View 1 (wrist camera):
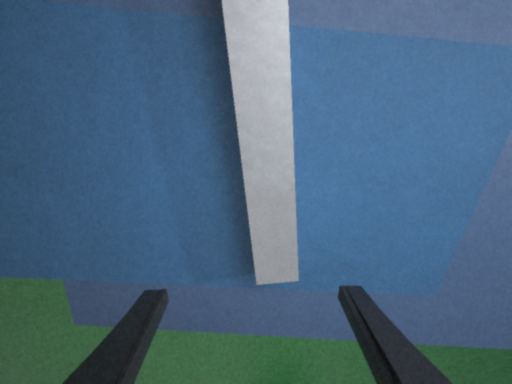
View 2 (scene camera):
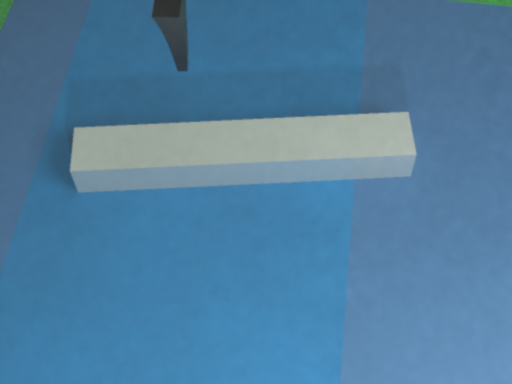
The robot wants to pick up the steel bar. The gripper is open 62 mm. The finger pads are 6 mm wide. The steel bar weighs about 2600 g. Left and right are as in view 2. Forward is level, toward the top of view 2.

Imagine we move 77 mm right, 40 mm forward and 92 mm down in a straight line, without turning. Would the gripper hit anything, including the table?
No
